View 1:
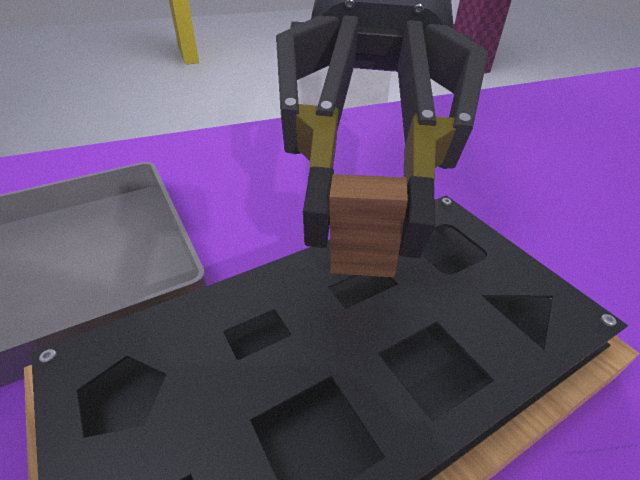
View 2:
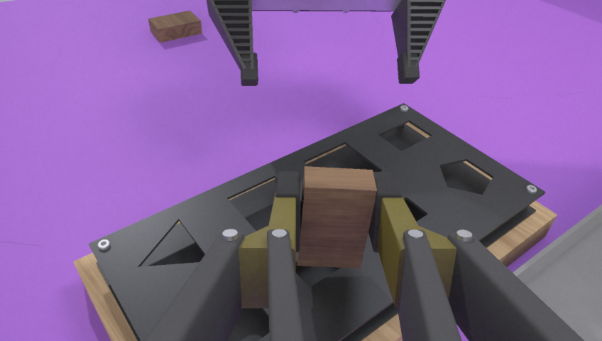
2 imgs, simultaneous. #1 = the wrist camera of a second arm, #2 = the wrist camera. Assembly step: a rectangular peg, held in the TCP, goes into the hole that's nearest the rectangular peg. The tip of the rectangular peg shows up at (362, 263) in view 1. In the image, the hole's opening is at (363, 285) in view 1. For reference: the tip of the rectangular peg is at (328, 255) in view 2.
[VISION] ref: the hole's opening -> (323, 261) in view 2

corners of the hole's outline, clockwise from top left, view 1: (327, 286), (378, 264), (398, 284), (345, 309)
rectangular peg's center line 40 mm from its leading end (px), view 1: (368, 191)
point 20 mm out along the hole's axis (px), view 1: (367, 252)
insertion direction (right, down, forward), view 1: [-0.02, 0.75, 0.66]
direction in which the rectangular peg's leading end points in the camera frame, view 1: [0.03, 0.69, 0.72]
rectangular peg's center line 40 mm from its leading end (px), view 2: (339, 183)
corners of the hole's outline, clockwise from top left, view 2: (289, 265), (337, 237), (357, 257), (309, 287)
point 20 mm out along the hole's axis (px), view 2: (326, 232)
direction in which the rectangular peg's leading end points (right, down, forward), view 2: [-0.07, 0.80, 0.59]
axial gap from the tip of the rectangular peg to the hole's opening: 9.5 mm
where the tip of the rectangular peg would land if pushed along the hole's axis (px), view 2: (326, 268)
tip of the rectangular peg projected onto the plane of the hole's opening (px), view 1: (361, 278)
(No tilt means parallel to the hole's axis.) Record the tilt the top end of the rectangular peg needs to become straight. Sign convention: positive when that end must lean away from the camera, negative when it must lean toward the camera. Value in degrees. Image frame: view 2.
-5°
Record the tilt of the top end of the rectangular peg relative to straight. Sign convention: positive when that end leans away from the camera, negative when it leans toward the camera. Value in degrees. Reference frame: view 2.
5°
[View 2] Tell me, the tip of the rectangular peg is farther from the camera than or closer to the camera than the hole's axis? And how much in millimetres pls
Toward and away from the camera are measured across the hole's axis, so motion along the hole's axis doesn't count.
closer, 4.0 mm
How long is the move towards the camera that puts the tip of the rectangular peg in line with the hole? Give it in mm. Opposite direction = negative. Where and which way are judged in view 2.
-4.0
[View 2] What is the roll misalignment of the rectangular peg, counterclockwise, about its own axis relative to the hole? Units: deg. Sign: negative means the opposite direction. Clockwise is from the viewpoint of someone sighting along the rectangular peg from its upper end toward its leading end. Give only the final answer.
-37
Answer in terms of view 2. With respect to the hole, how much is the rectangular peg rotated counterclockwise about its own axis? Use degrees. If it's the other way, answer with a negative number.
-37
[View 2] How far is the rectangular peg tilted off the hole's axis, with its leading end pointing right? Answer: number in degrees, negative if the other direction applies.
-2
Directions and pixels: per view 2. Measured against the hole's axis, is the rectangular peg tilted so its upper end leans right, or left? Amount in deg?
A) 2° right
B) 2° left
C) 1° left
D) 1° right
A
